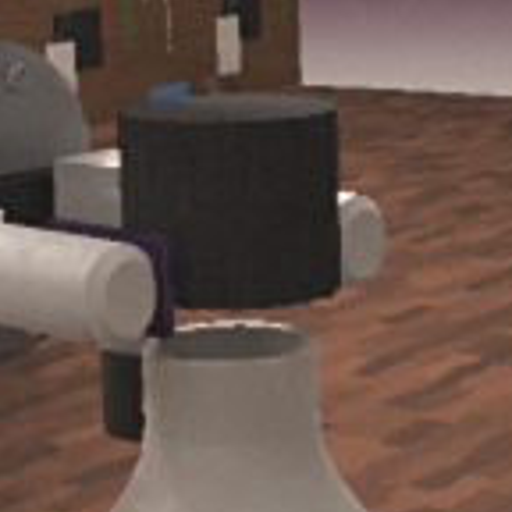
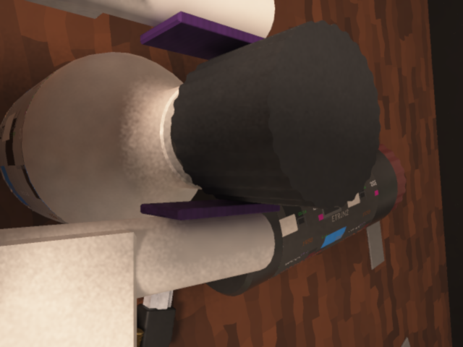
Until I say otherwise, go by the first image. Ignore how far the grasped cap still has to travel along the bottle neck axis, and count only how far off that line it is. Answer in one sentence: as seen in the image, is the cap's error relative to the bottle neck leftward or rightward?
Its error is rightward.
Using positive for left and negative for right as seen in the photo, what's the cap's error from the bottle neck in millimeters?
-0.9 mm
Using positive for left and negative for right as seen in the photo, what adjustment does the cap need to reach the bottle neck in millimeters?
+0.9 mm
